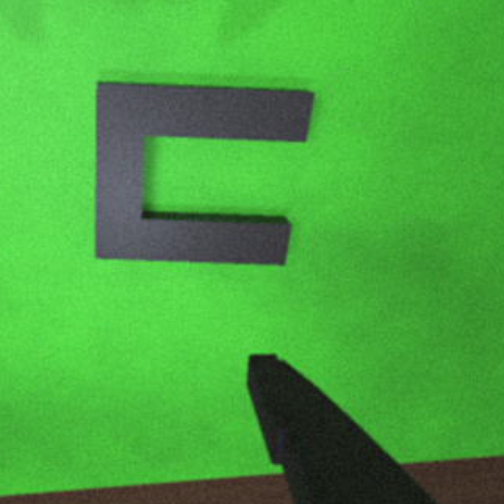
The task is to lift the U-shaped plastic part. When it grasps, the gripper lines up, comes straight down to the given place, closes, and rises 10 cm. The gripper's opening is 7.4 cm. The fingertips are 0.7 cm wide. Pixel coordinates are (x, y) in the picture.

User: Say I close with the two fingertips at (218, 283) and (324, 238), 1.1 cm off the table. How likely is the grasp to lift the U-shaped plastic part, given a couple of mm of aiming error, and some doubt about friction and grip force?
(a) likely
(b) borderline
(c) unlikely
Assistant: c
